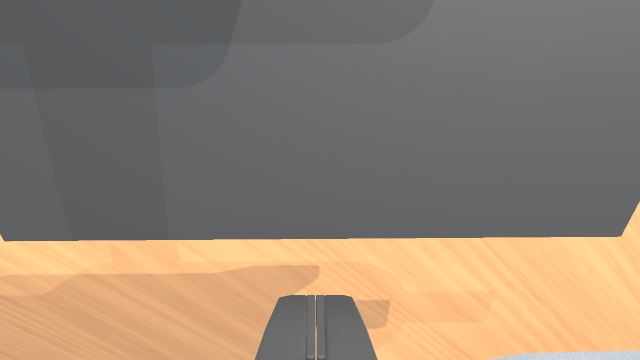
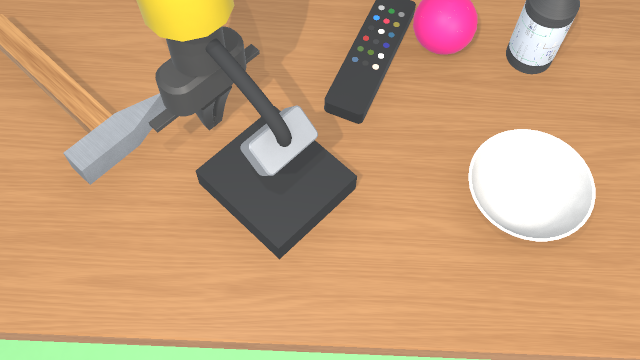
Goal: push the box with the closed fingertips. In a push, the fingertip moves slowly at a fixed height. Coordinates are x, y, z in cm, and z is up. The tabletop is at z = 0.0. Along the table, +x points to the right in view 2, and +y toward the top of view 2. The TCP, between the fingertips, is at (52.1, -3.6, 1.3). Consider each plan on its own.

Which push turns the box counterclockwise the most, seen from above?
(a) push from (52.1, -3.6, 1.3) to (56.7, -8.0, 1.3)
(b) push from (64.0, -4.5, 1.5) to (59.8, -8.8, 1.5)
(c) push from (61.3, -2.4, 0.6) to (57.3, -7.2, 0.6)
(c)

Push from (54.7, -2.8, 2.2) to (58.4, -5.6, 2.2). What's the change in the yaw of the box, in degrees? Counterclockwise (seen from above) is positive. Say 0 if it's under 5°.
-9

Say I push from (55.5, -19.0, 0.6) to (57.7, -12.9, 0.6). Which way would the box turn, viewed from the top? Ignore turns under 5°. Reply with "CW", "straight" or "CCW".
straight

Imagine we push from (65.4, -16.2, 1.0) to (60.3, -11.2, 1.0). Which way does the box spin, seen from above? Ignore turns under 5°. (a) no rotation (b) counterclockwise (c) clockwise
a

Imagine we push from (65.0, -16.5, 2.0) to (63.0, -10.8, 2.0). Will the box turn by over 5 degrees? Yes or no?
Yes

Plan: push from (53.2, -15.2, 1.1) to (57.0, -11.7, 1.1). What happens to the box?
It slides along with almost no turn.

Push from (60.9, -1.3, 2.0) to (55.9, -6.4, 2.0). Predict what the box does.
It slides, and turns counterclockwise by about 30° (seen from above).

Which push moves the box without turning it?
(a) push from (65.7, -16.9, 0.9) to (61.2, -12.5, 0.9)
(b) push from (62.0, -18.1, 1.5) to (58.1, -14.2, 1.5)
(a)
